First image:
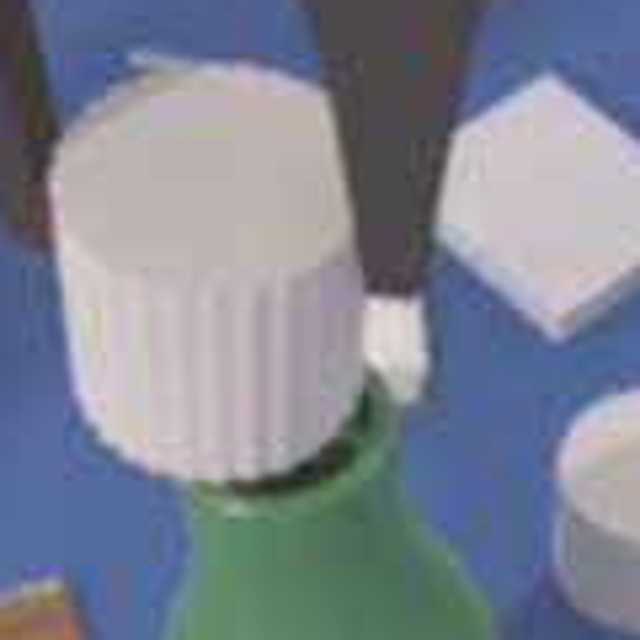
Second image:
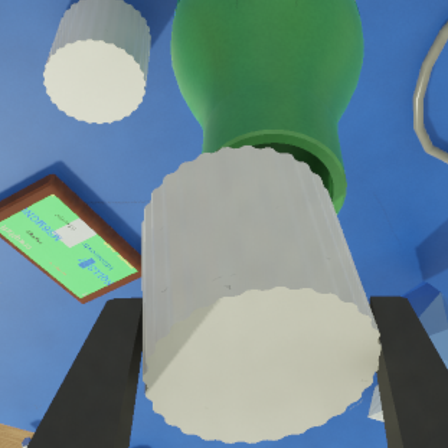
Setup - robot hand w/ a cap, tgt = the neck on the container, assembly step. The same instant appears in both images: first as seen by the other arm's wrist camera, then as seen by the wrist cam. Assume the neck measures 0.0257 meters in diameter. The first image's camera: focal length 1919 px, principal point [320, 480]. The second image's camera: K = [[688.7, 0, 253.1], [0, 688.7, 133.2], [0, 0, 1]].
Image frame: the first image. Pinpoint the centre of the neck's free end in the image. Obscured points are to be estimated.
[280, 420]
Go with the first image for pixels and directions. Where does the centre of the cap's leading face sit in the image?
[219, 366]
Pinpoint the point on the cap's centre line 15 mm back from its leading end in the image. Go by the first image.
[216, 271]
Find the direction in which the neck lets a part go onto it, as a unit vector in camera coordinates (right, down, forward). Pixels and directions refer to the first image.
[0.11, 0.62, 0.78]
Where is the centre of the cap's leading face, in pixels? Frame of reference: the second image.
[238, 223]
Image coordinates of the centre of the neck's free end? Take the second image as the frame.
[272, 192]
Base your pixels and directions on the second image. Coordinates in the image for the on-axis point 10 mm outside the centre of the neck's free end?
[274, 232]
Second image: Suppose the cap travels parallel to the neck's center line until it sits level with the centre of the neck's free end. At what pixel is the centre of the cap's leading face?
[238, 193]
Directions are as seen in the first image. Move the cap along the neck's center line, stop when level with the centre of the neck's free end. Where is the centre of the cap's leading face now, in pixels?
[230, 413]
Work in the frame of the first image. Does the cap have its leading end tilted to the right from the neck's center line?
no
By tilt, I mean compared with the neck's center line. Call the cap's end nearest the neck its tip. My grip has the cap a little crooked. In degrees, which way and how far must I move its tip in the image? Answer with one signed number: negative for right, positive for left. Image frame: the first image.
-7°
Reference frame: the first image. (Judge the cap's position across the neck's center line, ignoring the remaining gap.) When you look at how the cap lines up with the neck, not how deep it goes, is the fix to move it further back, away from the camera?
No
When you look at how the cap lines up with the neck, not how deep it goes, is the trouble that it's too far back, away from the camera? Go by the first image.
Yes
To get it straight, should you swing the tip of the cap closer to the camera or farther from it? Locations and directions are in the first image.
closer
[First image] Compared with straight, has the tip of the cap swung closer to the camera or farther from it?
farther
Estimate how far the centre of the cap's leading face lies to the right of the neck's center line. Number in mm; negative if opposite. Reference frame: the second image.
-5.8
